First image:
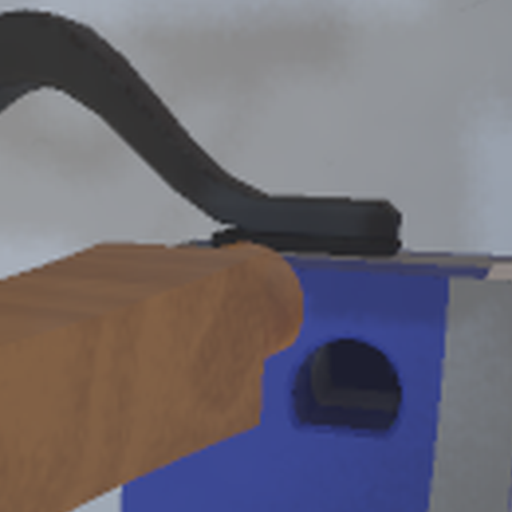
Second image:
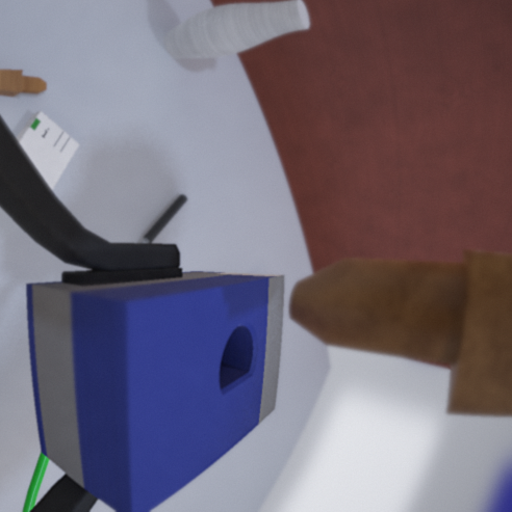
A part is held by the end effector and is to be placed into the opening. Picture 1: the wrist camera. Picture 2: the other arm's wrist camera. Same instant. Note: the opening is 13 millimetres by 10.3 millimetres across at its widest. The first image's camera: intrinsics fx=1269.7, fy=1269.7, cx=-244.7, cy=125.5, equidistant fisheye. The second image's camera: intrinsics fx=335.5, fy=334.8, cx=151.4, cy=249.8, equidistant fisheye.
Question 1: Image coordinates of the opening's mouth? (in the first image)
[345, 396]
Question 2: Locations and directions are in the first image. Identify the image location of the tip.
[268, 295]
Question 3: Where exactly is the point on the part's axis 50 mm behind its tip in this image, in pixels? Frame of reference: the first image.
[15, 395]
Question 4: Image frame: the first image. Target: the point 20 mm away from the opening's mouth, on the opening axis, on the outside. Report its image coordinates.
[308, 437]
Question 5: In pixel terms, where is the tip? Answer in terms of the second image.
[298, 302]
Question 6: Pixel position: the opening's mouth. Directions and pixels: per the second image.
[240, 361]
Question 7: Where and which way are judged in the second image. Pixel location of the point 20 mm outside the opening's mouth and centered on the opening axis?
[352, 380]
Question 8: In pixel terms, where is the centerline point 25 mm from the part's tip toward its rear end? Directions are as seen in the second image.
[485, 322]
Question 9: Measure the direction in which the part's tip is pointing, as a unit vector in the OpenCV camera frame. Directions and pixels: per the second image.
[-0.64, -0.03, 0.77]
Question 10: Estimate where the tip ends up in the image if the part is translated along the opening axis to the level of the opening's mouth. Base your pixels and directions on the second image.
[222, 296]
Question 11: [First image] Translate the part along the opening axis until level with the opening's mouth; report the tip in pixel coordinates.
[294, 281]
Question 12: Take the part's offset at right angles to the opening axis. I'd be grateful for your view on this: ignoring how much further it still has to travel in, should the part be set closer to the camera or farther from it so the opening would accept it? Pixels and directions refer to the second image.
farther
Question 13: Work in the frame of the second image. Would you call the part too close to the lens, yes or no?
Yes
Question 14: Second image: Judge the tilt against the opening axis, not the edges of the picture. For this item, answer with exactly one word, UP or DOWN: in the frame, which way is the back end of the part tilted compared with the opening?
DOWN
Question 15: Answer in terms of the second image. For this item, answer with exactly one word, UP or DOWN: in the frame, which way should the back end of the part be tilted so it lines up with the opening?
UP
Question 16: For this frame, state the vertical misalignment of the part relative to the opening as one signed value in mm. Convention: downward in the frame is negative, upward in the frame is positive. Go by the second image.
+10.2 mm
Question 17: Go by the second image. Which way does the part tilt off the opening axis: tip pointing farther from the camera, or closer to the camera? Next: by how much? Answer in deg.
Farther, 6°
